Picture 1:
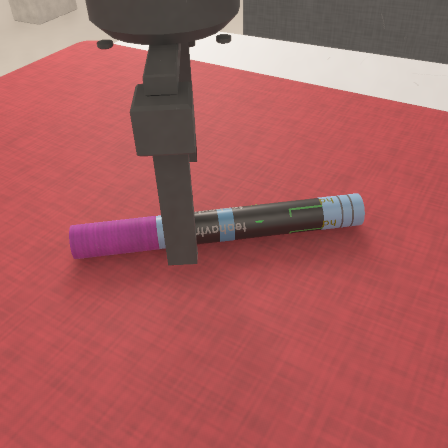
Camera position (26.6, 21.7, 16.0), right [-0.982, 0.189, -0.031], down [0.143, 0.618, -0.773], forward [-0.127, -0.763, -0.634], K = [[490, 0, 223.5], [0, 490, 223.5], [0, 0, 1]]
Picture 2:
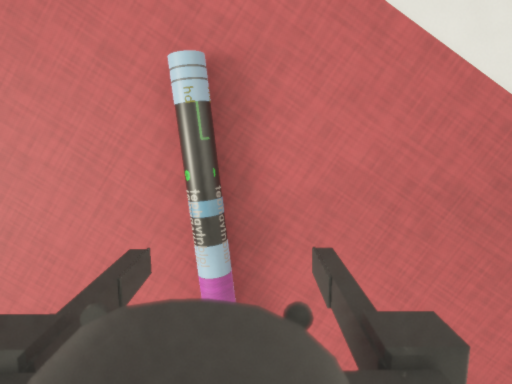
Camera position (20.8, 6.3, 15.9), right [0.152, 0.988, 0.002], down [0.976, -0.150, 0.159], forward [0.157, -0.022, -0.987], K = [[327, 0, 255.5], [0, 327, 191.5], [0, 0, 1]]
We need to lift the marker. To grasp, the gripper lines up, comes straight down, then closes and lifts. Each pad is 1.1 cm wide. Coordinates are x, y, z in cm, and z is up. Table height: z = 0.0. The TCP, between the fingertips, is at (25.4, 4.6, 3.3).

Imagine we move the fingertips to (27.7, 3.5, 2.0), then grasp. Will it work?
No

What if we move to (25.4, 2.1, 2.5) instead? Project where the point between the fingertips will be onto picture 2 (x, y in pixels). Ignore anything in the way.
(173, 262)

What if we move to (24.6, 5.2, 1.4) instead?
(244, 225)

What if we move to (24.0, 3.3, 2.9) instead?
(194, 229)

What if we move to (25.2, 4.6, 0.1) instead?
(235, 233)

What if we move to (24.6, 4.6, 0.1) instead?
(233, 221)
